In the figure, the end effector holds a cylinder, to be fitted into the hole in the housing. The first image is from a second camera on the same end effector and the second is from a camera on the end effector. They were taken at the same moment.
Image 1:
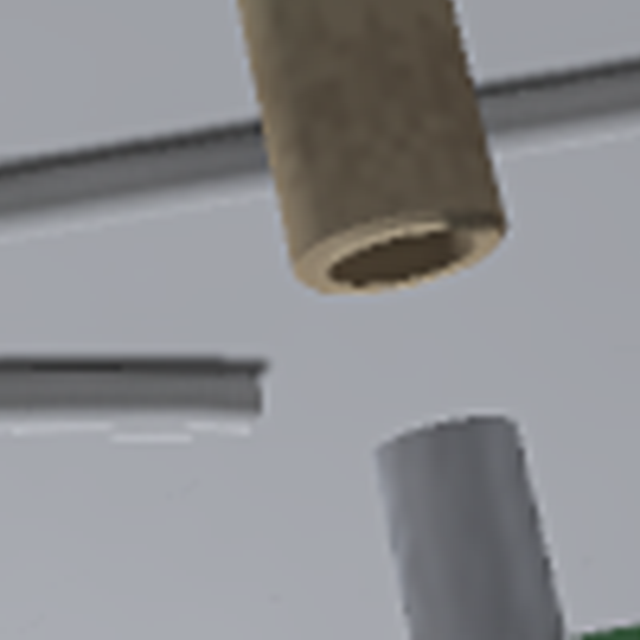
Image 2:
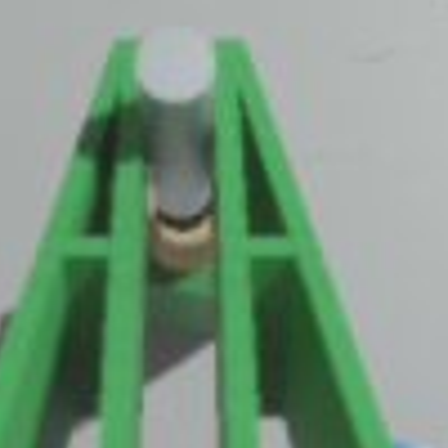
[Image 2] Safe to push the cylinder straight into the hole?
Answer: Yes. It's lined up and straight, so guide it straight in.
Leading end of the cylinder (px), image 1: (444,441)
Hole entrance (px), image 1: (402,259)
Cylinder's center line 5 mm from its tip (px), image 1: (472,566)
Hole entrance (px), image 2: (182,204)
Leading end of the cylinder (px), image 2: (181,189)
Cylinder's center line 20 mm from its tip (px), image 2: (178,138)
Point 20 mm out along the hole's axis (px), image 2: (180,158)
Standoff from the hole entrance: 8 mm
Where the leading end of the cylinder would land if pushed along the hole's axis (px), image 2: (182,205)
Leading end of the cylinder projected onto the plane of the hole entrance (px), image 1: (403,258)

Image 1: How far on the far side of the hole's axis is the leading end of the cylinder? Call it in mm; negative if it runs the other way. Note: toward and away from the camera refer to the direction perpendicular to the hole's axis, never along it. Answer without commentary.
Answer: 0
